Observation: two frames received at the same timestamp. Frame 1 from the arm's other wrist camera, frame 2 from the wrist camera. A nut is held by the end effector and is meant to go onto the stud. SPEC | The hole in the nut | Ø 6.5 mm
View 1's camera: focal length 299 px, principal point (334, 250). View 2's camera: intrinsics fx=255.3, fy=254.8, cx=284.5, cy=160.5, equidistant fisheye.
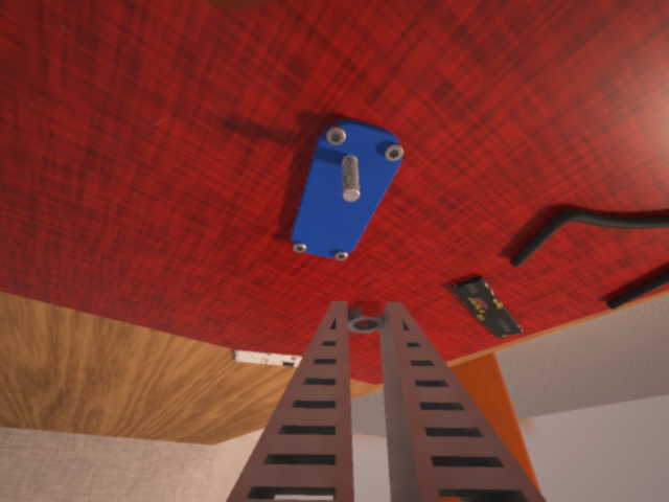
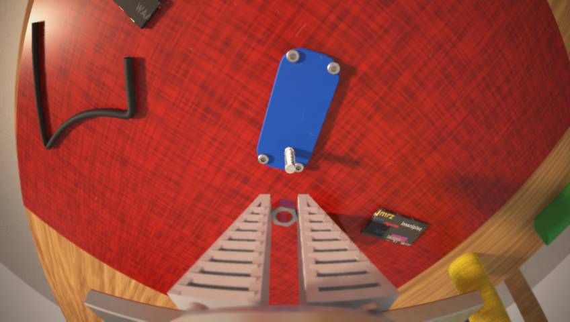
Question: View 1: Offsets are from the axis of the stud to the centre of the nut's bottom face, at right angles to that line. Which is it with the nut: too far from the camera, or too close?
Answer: Too far from the camera, 7.4 mm.
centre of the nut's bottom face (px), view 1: (363, 308)
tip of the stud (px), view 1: (351, 195)
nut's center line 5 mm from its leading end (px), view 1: (365, 324)
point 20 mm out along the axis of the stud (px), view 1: (352, 238)
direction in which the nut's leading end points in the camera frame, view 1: [-0.02, -0.77, 0.63]
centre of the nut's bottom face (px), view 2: (284, 208)
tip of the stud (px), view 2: (290, 169)
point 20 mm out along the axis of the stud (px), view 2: (291, 192)
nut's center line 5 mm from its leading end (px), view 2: (284, 216)
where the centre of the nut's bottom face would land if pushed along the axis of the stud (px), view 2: (284, 157)
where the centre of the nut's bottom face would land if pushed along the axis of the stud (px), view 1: (358, 210)
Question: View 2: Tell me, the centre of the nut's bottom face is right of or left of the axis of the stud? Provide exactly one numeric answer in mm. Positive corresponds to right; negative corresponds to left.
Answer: -2.9
